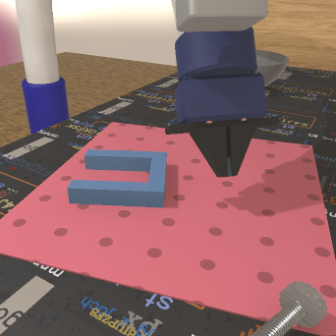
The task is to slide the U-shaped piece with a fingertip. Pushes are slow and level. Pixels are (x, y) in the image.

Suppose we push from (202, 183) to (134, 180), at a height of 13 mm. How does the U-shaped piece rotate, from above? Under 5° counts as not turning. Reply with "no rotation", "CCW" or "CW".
CW
